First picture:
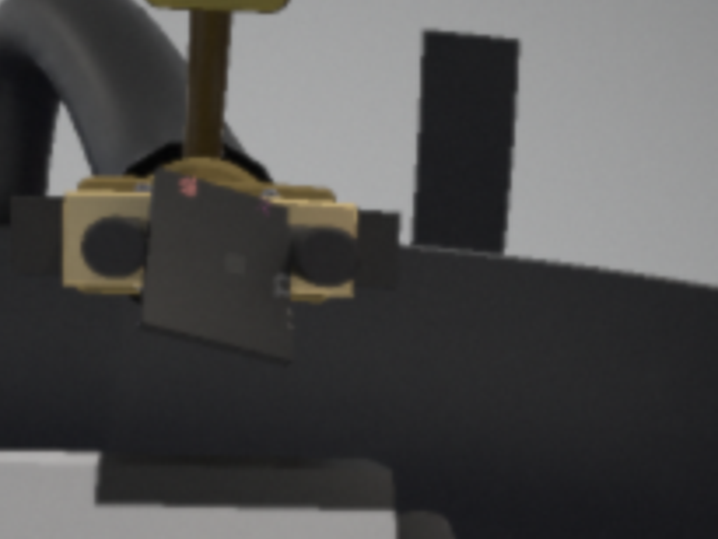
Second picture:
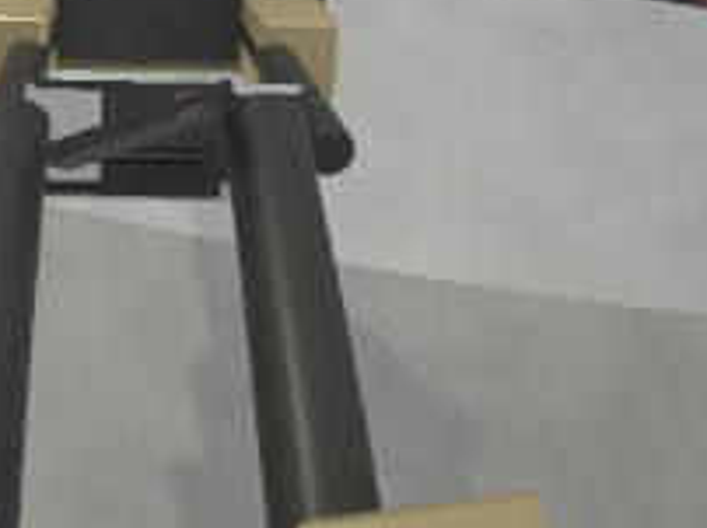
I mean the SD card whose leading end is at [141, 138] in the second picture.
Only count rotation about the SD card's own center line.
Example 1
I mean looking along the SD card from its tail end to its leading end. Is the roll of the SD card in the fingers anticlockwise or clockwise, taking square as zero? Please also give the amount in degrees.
anticlockwise, 19 degrees
